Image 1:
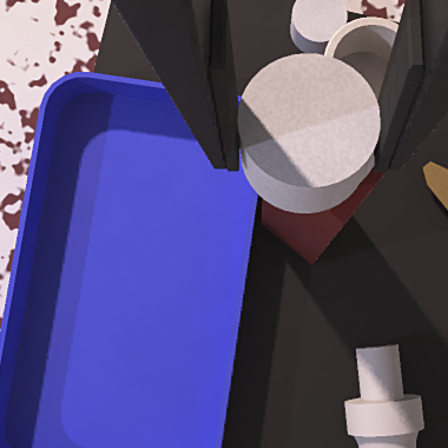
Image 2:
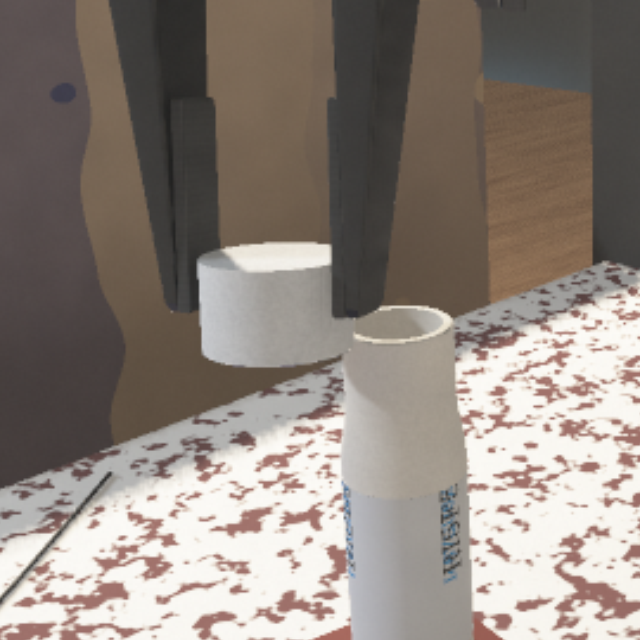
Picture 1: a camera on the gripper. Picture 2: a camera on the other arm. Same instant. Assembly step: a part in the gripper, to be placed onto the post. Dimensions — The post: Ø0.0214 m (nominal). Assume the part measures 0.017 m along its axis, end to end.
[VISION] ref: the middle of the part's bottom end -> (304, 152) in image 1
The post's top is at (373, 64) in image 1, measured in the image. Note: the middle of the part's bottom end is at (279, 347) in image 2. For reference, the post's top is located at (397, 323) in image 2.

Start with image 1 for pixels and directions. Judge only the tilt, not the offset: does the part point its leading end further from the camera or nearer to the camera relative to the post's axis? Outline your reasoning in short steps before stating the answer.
If it were straight, the part would be seen about 16° from end-on
It's seen about 22° from end-on
Its top leans 22 - 16 = 6° further from the camera, so its leading end points nearer to the camera
So: Nearer

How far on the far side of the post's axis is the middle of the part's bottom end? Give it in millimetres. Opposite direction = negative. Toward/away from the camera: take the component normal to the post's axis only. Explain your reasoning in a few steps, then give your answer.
Image 1: leading end at (304, 152), post at (373, 64)
Image 2: leading end at (279, 347), post at (397, 323)
Let g be the gap along the axis, d the offset away from image 1's camera, and s the offset to the right in image 1
s ≈ -7.4 mm
In image 1 it looks -21.4 mm out along the axis: 0.41 g + 0.91 d + 0.05 s = -21.4
In image 2 it looks -3.1 mm out along the axis: 0.94 g + 0.26 d - 0.22 s = -3.1
Solving: g = 1.6 mm, d = -23.8 mm
So: -23.8

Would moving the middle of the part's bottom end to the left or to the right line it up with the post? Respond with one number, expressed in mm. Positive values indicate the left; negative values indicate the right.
-7.4
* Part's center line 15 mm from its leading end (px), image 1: (308, 122)
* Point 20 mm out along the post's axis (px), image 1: (391, 21)
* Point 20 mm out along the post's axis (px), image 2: (392, 221)
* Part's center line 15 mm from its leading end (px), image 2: (275, 264)
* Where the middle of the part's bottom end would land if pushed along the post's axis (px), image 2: (279, 355)
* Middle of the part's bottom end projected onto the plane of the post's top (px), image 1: (303, 154)
